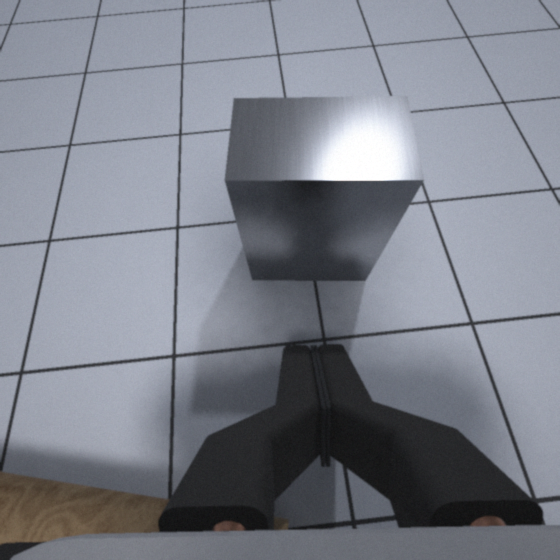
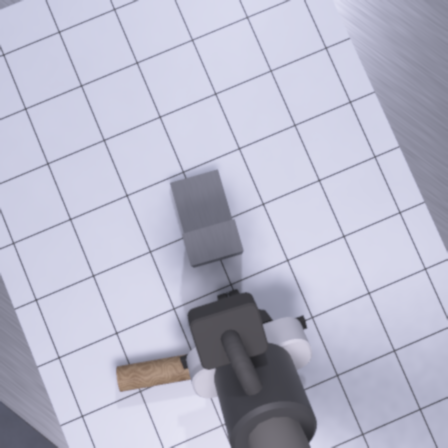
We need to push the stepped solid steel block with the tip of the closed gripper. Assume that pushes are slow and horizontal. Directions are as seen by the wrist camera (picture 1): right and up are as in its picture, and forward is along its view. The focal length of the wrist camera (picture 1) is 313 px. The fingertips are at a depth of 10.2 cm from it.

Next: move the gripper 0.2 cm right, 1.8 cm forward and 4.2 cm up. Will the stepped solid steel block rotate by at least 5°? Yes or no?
No

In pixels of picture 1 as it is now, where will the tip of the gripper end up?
(314, 246)
